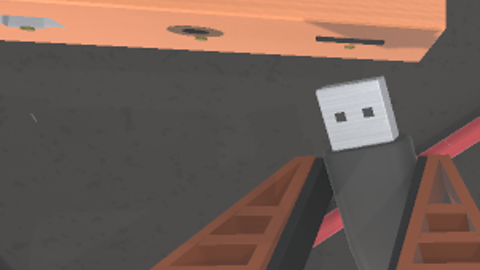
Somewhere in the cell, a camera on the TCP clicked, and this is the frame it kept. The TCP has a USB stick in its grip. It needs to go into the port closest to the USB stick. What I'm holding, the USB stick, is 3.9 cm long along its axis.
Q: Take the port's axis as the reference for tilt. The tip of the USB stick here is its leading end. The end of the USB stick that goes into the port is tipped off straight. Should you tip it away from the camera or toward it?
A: away
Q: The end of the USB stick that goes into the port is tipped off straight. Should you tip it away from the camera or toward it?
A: away
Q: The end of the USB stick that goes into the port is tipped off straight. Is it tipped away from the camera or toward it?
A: toward
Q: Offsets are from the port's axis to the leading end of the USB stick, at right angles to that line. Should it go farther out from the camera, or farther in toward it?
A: Farther out from the camera, 6 mm.
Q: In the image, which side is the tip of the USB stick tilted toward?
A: Left
